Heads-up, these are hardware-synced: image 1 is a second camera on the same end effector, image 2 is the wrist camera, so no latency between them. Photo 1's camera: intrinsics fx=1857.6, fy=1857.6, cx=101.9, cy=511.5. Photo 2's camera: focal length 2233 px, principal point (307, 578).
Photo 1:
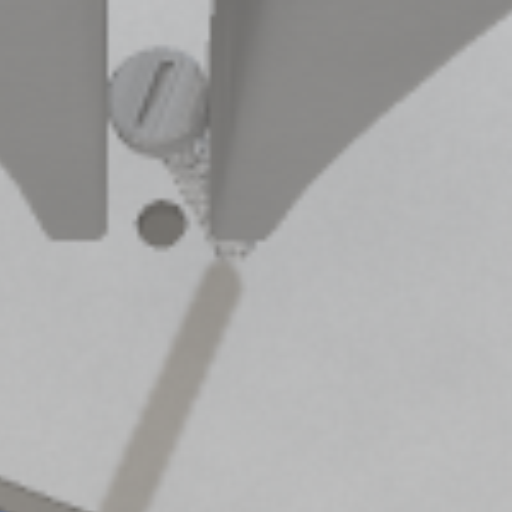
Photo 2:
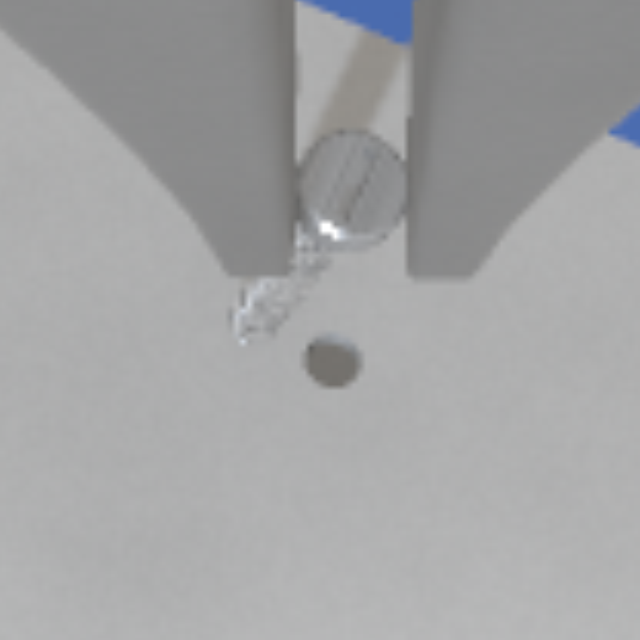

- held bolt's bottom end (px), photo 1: (234, 242)
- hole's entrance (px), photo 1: (161, 224)
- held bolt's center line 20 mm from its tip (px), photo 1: (189, 158)
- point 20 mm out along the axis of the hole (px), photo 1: (149, 140)
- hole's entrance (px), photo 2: (332, 360)
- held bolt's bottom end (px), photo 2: (252, 320)
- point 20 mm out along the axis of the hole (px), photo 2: (354, 282)
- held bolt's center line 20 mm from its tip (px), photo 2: (310, 243)
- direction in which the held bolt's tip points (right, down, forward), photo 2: [-0.23, 0.16, 0.96]
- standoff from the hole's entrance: 1.8 mm
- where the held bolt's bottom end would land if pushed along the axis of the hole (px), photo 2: (251, 327)
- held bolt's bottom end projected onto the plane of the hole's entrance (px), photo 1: (234, 248)

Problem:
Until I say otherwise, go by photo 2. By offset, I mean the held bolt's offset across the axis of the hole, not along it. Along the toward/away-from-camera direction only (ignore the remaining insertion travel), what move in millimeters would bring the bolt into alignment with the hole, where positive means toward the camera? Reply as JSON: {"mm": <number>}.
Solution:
{"mm": 1.3}

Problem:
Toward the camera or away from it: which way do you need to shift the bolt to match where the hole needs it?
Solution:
Toward

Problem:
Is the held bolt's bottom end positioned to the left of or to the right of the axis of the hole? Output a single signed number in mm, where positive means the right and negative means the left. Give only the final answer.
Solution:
-6.9

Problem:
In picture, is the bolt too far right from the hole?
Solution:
No

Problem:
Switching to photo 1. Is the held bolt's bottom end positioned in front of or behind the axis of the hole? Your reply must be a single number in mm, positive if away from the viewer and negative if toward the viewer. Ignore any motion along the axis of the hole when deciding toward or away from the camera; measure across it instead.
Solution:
-3.0

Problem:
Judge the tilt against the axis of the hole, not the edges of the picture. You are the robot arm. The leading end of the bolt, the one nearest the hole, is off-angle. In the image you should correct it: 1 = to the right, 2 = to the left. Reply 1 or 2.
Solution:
2

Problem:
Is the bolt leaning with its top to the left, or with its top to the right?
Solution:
Top to the left
